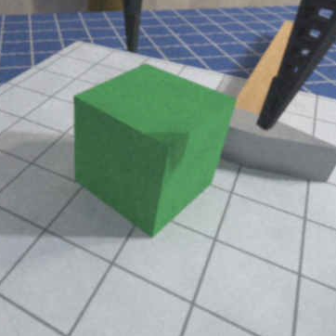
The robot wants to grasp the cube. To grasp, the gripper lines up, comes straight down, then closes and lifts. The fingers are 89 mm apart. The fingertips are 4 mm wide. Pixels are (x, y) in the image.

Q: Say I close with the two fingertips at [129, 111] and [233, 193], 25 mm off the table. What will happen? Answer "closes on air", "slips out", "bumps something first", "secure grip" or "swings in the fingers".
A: secure grip
